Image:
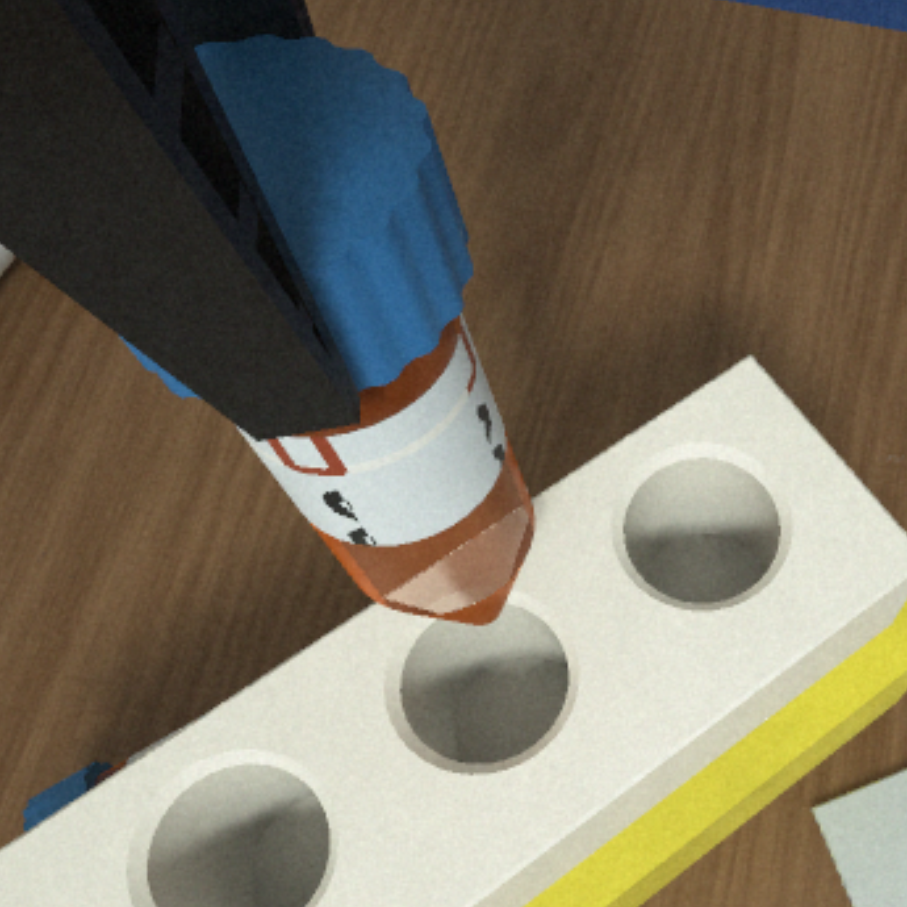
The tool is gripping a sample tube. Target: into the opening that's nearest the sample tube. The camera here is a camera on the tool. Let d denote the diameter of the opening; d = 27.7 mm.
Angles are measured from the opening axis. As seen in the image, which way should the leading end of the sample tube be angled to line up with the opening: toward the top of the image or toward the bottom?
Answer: top
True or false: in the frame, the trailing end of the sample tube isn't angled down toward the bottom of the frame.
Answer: True
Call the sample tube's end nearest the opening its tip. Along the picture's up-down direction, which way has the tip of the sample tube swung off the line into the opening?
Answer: Downward
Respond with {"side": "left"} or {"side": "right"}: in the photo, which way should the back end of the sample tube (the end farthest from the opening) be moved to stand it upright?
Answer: {"side": "right"}
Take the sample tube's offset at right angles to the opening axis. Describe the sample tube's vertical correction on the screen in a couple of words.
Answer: Move it down
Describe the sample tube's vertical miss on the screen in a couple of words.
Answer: Too far up
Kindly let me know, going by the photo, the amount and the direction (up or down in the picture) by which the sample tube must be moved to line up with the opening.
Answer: Down, 11 mm
